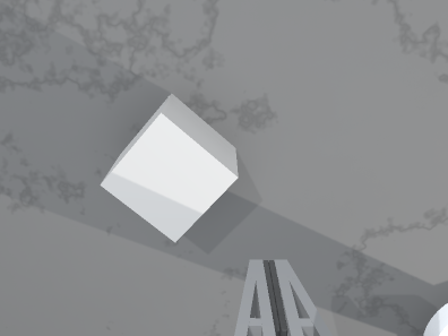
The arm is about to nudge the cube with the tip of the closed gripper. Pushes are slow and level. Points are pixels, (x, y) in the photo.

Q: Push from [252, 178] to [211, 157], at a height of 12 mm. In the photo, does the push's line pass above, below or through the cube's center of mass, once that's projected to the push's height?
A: Above it

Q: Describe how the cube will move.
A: It slides, and turns counterclockwise by about 15° (seen from above).
